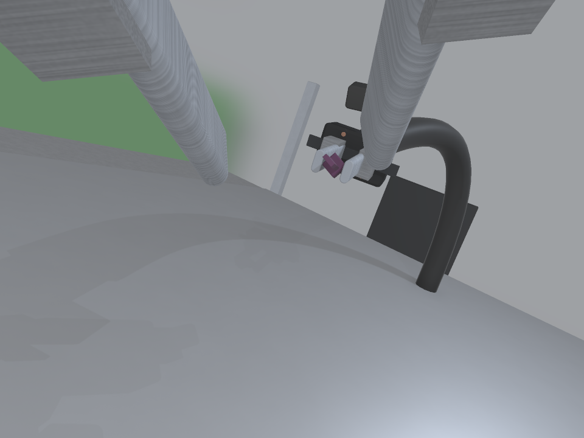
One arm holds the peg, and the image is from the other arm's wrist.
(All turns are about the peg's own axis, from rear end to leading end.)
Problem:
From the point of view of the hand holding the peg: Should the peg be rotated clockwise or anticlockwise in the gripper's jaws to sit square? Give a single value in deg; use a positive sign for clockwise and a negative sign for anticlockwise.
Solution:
29
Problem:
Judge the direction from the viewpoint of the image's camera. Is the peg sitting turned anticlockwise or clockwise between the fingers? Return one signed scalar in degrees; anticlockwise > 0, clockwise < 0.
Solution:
-29
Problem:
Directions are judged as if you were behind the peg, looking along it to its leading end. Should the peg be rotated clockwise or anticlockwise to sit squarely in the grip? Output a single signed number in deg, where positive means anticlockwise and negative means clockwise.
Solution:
-29
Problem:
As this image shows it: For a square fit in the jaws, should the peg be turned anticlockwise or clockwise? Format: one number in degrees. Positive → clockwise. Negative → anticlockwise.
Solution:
-29
